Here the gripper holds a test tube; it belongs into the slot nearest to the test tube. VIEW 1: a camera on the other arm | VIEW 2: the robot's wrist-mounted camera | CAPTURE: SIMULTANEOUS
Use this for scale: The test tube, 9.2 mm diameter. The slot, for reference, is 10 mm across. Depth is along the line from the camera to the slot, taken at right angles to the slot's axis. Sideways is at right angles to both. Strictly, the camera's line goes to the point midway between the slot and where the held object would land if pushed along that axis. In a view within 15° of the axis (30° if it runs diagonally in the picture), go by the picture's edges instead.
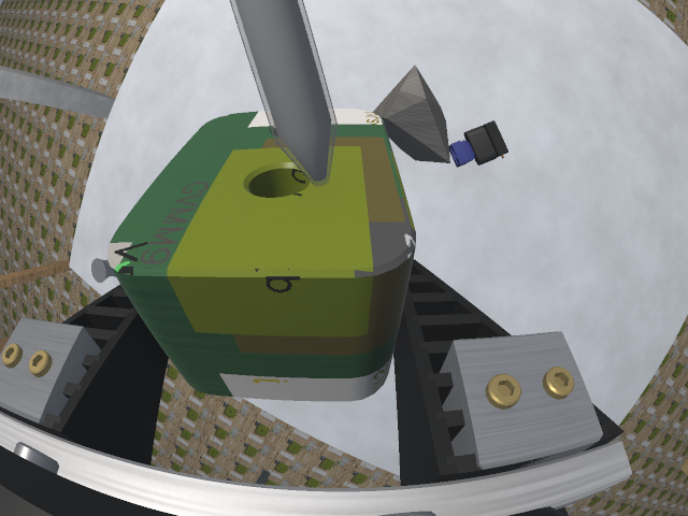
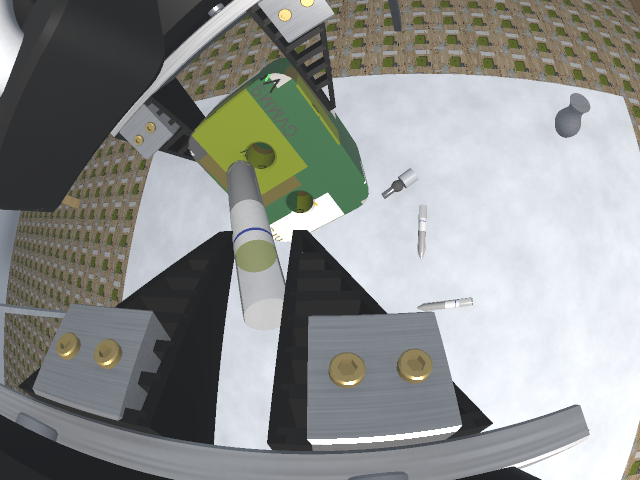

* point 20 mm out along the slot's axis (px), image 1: (266, 53)
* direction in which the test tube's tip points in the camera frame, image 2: [-0.28, -0.62, 0.74]
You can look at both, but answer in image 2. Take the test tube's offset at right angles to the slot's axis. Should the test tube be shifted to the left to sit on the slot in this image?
No
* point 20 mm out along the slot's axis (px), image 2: (249, 188)
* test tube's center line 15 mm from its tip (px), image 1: (292, 88)
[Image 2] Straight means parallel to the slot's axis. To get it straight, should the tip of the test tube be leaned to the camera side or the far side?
Lean it 8° to the camera side.
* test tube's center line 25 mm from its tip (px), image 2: (245, 200)
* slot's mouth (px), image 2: (259, 157)
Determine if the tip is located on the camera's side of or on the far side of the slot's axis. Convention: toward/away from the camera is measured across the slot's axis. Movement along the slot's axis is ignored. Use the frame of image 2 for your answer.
far side
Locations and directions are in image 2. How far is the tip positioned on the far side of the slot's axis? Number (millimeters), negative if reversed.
5
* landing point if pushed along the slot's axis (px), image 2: (239, 162)
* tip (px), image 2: (239, 162)
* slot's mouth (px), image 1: (278, 178)
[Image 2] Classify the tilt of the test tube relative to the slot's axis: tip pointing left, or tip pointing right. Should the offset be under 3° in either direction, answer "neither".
left
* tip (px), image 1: (321, 183)
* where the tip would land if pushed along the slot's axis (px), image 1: (321, 185)
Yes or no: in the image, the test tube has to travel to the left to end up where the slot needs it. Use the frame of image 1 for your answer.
Yes
